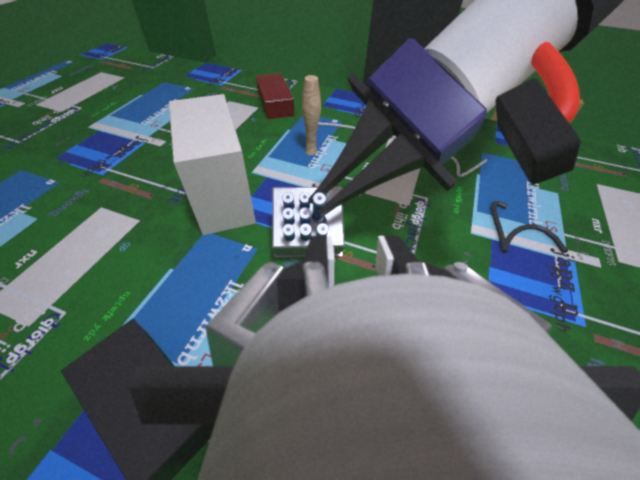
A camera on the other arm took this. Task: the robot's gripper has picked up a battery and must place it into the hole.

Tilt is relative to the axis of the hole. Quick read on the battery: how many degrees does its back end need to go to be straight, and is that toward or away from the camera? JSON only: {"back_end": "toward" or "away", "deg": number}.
{"back_end": "toward", "deg": 2.2}
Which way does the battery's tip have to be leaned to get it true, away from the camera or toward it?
Away
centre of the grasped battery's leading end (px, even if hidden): (317, 217)
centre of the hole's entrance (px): (321, 219)
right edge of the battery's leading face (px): (322, 218)
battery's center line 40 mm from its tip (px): (319, 200)
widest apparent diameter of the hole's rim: 12 px
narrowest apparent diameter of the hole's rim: 11 px
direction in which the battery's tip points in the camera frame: [-0.04, 0.29, 0.96]
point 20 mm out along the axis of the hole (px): (322, 212)
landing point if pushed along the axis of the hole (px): (317, 218)
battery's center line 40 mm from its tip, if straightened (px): (319, 202)
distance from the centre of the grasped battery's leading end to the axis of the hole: 4 mm
